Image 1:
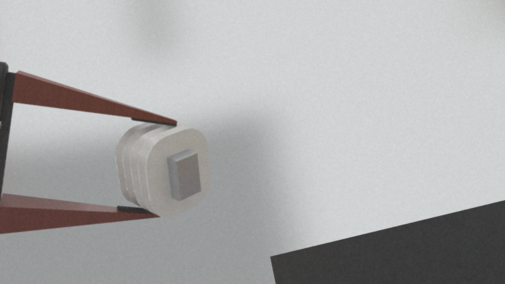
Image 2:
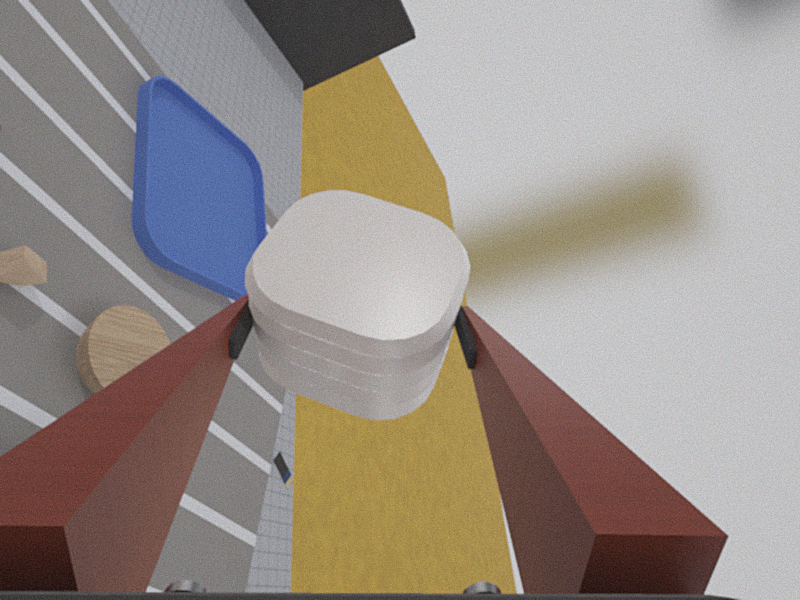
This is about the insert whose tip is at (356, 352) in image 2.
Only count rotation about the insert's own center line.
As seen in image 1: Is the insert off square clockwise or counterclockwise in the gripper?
counterclockwise
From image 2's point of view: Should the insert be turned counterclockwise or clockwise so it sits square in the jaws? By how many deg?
counterclockwise, 20°
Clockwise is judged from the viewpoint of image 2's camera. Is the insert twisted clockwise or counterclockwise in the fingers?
clockwise
